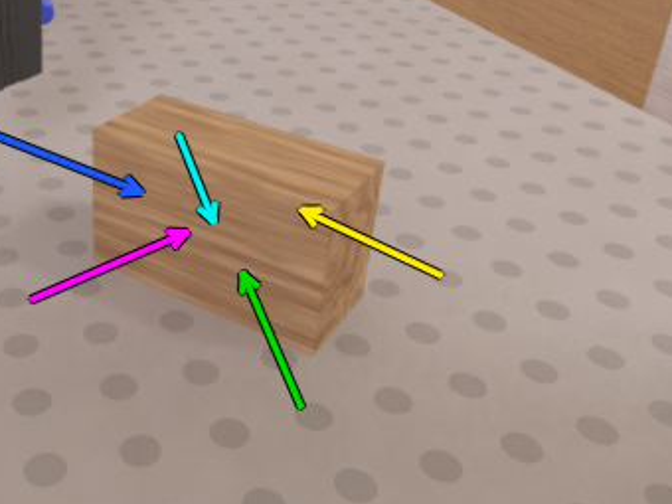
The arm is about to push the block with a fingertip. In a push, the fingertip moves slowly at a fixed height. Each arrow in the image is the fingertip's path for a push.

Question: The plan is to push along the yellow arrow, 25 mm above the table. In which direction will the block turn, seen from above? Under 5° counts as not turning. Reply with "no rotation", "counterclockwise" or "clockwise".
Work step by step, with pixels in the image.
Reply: The push goes from (440, 275) to (302, 210).
In the image, it goes mostly left.
The center of mass is at (229, 214). Projected to the push's height, it's at (232, 176).
The push's line passes through the center of mass.
Pushing left, through the center of mass, slides it with almost no turn.
Answer: no rotation
